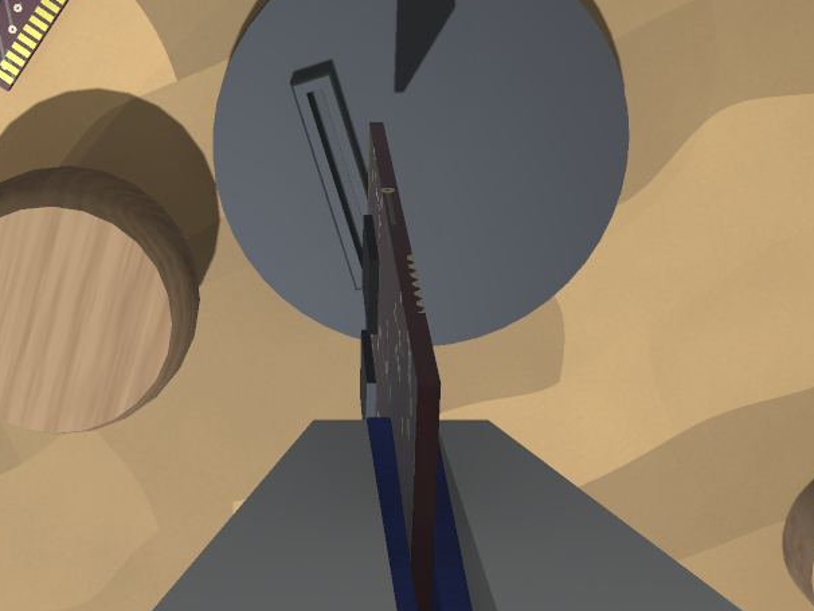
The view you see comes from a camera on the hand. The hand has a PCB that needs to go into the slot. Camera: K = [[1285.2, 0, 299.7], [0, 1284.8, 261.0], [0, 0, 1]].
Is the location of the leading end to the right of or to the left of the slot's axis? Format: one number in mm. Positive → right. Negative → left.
-1.2

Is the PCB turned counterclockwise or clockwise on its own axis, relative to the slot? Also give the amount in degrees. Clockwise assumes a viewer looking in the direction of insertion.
18° clockwise

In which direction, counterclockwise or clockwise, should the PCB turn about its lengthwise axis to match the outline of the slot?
Counterclockwise

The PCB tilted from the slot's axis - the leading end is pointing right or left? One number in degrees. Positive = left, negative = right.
-2

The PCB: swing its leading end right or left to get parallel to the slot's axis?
Left

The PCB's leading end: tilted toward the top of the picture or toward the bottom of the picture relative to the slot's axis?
Up

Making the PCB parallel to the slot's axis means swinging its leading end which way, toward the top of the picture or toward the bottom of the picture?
Down

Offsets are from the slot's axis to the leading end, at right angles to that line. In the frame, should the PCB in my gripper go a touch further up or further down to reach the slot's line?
down

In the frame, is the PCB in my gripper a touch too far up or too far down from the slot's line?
up
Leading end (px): (373, 258)
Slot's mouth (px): (343, 184)
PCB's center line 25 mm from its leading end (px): (385, 347)
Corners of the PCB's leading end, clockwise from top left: (369, 121), (383, 121), (376, 384), (363, 384)
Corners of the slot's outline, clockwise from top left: (306, 93), (321, 88), (379, 271), (364, 276)
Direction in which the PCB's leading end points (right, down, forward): [0.00, -0.37, 0.93]
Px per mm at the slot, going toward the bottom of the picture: 5.4

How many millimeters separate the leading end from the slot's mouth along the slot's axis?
Can't tell exactly from nearly end-on: about 71 to 95 mm. A side view would settle it.
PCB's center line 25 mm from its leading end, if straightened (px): (393, 314)
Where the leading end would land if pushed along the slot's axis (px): (336, 157)
